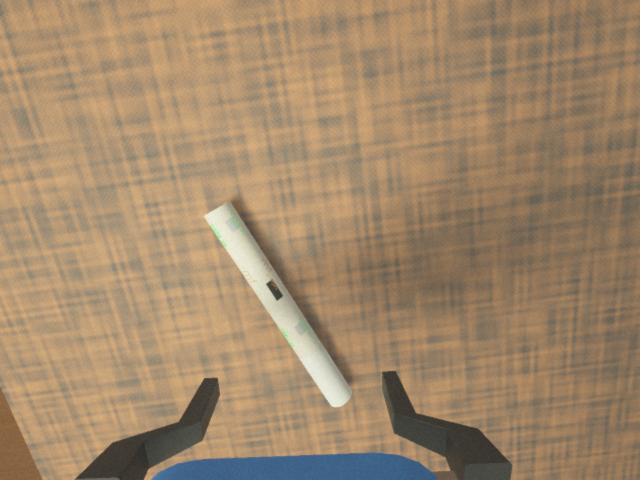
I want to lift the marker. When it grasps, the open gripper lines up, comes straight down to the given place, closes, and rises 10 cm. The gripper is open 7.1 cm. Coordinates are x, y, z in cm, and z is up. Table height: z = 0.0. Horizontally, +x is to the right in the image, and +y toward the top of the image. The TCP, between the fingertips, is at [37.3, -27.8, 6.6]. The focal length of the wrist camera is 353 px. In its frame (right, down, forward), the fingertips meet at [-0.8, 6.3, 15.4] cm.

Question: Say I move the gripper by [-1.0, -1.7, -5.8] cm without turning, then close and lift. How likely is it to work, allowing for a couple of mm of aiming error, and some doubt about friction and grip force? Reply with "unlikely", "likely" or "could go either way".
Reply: could go either way

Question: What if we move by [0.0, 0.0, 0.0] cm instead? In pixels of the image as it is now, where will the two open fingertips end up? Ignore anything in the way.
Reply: [218, 386] and [381, 380]

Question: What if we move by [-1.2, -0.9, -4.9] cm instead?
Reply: [221, 343] and [344, 339]

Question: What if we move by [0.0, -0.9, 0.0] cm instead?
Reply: [220, 404] and [380, 398]

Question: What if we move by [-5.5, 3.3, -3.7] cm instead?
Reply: [124, 283] and [263, 278]
